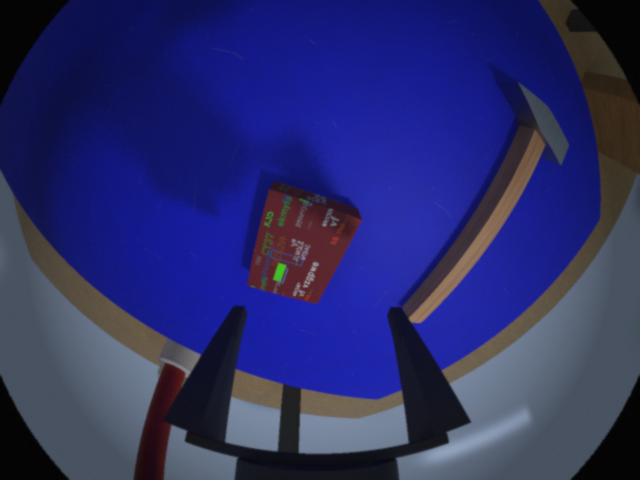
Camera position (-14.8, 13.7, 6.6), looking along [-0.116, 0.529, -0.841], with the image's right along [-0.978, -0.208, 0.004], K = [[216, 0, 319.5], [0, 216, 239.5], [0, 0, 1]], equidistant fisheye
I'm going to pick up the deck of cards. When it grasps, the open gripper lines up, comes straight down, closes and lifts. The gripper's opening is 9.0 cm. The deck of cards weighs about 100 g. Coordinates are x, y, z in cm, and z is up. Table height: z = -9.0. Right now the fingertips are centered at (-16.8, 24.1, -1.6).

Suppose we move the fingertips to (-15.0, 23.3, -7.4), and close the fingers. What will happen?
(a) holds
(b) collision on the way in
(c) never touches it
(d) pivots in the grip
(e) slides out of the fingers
a

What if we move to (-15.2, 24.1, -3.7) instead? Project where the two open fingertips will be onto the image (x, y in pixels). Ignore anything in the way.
(231, 283) and (360, 285)

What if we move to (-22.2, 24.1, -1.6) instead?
(329, 323) and (450, 313)
